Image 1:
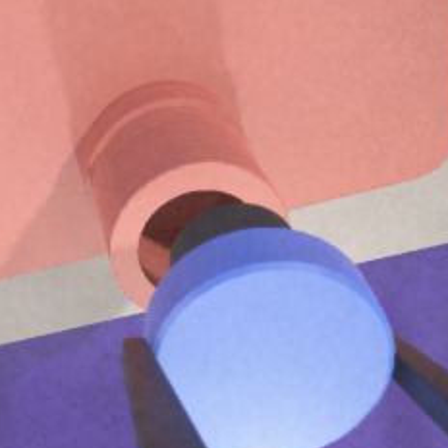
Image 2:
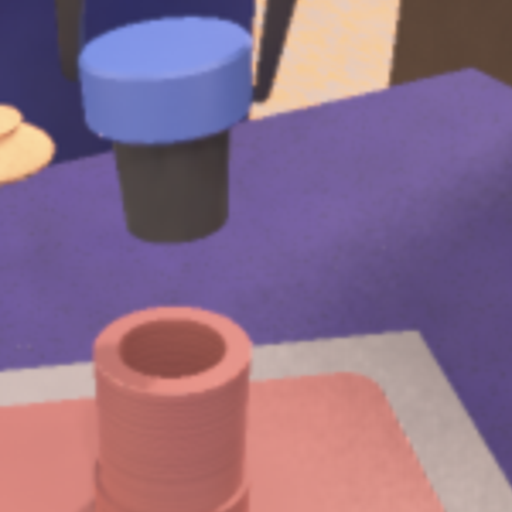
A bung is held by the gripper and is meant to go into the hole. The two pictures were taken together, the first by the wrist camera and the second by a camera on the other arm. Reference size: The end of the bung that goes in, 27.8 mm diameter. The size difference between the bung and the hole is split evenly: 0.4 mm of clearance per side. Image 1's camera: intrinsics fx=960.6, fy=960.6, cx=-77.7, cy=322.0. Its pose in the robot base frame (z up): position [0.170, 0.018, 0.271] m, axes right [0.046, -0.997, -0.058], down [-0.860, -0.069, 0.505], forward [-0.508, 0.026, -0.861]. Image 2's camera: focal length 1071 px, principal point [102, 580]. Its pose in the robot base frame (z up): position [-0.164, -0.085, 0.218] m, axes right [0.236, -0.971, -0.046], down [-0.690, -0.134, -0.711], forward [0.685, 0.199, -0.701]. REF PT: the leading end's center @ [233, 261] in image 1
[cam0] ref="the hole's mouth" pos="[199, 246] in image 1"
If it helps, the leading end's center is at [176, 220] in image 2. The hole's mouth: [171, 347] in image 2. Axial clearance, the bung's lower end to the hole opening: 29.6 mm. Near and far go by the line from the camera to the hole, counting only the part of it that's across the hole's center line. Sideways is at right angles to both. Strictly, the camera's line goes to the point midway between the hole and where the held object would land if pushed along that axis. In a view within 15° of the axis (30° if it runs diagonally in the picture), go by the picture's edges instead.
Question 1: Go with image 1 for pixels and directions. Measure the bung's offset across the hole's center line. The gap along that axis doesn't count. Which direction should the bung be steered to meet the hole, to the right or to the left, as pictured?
It should be steered to the left.

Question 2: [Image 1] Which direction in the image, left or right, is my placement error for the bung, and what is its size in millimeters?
Right, 5 mm
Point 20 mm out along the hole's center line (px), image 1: [216, 286]
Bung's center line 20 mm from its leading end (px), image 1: [249, 308]
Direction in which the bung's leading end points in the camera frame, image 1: [0.13, -0.49, 0.86]
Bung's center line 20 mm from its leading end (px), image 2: [171, 140]
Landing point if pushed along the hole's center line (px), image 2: [176, 324]
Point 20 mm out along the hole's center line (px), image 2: [171, 277]

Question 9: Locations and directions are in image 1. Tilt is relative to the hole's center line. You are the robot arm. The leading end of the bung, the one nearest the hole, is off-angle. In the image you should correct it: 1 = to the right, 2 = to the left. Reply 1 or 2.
2

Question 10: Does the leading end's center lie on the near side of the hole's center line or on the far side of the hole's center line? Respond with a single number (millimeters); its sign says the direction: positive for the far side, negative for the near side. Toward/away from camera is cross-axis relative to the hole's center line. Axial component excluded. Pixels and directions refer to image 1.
-10

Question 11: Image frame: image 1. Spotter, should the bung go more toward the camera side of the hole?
No
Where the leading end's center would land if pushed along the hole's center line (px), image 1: [204, 202]
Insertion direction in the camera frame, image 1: [0.06, -0.51, 0.86]

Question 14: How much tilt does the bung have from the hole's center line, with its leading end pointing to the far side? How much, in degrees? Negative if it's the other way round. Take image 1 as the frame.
+3

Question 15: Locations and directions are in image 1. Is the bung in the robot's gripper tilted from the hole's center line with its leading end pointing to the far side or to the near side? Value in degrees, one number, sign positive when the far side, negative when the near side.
+3

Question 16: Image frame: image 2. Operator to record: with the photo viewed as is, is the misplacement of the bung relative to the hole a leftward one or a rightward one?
Rightward

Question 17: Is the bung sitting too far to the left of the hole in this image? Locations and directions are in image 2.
No
